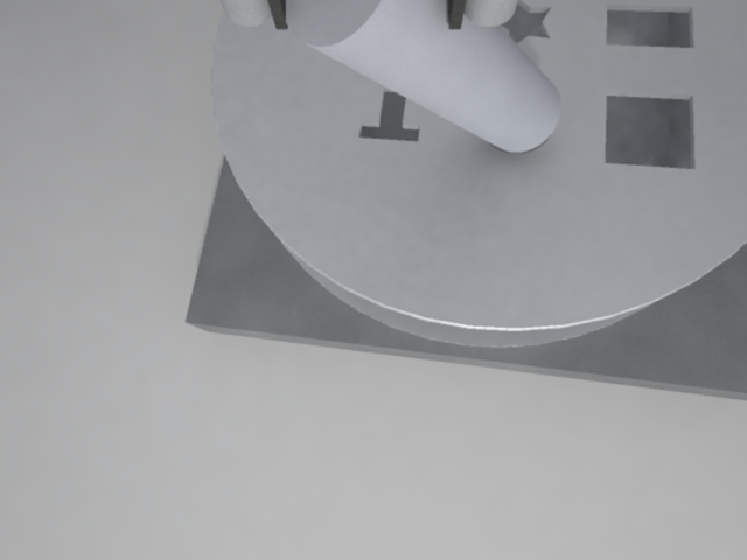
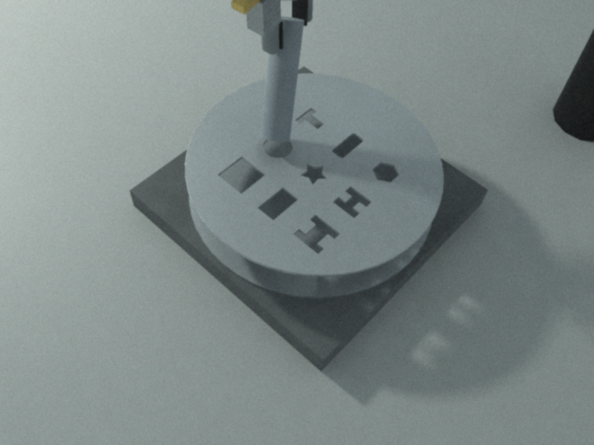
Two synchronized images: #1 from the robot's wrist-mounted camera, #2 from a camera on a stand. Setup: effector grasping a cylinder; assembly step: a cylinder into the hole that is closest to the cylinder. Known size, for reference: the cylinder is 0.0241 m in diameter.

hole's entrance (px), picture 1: (516, 120)
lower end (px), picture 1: (521, 113)
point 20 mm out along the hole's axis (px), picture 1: (527, 82)
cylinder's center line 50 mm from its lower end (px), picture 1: (450, 59)
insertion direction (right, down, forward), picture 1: [0.11, 0.27, 0.96]
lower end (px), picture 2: (275, 137)
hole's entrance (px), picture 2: (278, 146)
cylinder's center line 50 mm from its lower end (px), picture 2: (282, 75)
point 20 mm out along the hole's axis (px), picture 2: (278, 129)
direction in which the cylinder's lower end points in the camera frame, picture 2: [-0.12, 0.91, 0.39]
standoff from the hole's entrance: 9 mm
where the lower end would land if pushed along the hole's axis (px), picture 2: (274, 144)
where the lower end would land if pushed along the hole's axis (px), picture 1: (516, 129)
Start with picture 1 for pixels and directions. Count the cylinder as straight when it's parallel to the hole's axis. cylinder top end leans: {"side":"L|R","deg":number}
{"side":"L","deg":22}
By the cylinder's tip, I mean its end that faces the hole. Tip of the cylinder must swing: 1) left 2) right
1
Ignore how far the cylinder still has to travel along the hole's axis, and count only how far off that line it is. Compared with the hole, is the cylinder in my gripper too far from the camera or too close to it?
It's too close to the camera.
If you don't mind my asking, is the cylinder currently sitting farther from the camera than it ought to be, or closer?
closer
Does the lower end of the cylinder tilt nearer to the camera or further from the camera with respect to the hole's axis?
further
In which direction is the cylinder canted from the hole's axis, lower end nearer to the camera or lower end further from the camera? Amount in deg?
further, 24 degrees
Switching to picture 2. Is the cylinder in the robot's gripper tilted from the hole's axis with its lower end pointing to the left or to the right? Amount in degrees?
left, 4 degrees
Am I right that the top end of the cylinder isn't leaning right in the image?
No
